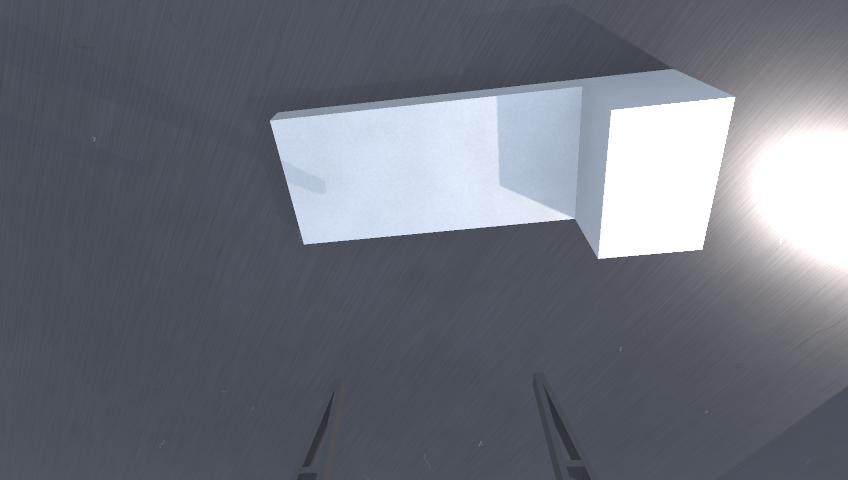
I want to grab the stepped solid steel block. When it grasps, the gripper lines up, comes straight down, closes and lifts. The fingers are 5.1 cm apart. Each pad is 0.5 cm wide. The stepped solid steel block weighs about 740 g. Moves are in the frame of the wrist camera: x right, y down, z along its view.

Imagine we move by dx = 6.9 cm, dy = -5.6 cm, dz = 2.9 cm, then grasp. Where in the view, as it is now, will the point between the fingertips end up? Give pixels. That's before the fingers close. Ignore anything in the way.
[644, 187]

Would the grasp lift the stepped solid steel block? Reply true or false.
true

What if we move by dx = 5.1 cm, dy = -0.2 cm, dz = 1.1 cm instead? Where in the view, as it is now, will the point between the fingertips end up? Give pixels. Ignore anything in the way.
[610, 364]

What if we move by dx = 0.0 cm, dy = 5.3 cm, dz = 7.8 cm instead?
[432, 450]
